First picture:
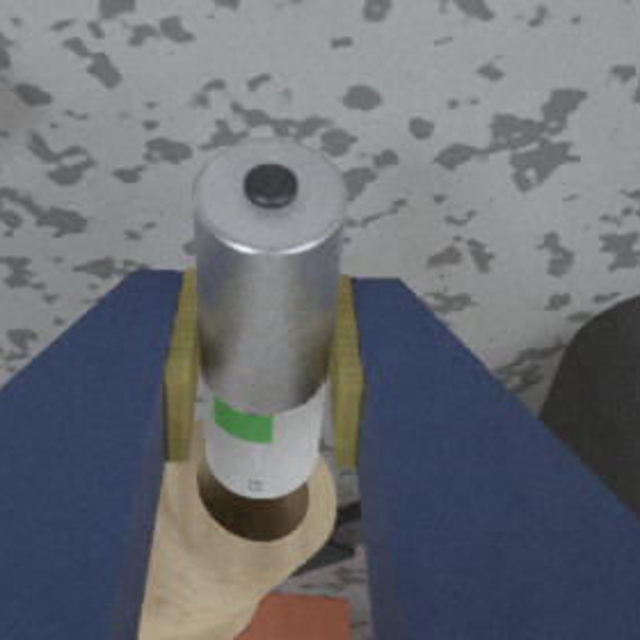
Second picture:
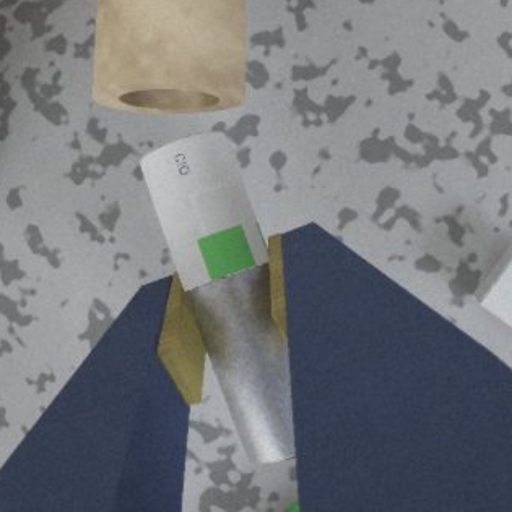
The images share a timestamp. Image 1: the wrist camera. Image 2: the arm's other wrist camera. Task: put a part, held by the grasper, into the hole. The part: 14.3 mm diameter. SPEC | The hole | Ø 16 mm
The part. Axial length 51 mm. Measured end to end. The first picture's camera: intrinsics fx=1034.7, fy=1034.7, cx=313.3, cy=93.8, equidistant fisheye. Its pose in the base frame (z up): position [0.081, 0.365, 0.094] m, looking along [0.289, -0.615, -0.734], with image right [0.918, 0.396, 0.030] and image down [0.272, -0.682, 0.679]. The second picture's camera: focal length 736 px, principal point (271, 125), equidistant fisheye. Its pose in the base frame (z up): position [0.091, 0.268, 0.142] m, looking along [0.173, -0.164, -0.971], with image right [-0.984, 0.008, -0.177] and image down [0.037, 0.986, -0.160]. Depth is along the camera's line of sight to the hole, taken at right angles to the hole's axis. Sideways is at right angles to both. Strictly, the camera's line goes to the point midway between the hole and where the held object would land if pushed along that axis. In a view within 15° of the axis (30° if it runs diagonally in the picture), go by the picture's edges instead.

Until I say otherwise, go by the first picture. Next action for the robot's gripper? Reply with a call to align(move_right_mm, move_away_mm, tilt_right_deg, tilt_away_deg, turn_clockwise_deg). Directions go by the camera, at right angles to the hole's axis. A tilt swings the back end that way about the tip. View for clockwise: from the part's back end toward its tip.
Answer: align(2.4, -0.4, 17, 12, 0)

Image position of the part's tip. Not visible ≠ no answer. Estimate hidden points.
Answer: (261, 450)

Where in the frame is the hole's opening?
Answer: (253, 487)

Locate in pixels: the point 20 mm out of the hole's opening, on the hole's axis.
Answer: (313, 420)

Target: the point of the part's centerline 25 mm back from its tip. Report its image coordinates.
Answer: (265, 344)

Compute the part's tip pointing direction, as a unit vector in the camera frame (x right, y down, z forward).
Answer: [-0.06, 0.74, 0.67]

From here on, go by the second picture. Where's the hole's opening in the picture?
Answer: (169, 99)

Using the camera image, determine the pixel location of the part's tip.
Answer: (182, 147)

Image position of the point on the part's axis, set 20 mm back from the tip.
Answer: (225, 266)

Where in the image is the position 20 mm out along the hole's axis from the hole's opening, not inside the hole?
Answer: (167, 226)

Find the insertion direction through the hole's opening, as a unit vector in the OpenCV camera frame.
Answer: [-0.01, -0.99, 0.16]

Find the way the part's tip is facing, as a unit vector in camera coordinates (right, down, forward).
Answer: [-0.35, -0.91, 0.21]

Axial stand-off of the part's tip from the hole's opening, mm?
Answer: 7.4 mm

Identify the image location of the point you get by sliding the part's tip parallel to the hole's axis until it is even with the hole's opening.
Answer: (182, 101)

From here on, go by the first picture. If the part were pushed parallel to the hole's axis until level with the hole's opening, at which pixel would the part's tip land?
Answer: (241, 473)
